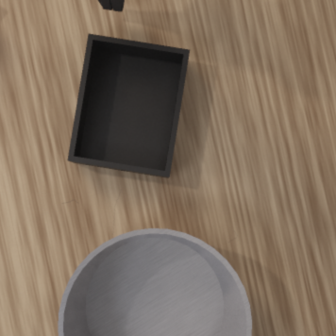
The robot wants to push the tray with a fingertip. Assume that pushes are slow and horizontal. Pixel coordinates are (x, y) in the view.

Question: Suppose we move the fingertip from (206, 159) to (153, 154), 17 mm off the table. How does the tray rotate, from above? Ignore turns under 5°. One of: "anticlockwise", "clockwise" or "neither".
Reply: clockwise
